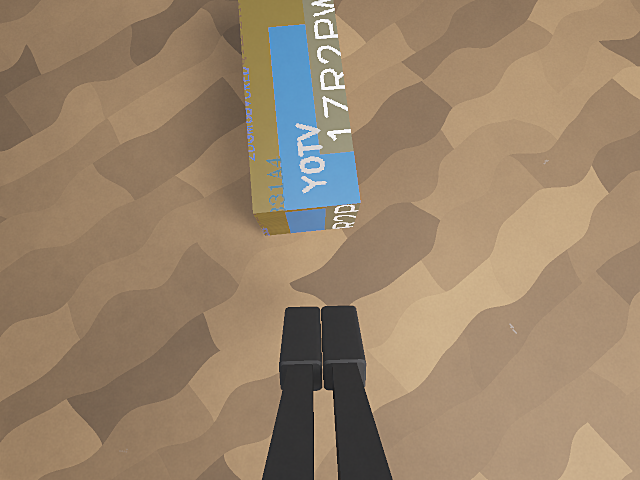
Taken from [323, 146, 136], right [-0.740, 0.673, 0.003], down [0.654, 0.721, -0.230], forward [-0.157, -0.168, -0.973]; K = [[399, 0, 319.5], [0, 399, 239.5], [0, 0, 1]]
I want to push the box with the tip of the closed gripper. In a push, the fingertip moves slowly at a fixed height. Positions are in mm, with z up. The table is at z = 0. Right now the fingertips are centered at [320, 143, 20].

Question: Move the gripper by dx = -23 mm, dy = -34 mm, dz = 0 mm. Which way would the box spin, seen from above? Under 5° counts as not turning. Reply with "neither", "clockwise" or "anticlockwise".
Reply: neither

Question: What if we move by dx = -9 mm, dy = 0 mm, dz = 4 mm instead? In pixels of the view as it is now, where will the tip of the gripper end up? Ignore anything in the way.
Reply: [346, 295]

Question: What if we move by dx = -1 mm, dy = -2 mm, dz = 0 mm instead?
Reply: [316, 310]

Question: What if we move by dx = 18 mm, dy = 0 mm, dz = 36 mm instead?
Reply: [250, 377]

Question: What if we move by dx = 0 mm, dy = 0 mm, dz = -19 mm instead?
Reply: [320, 320]
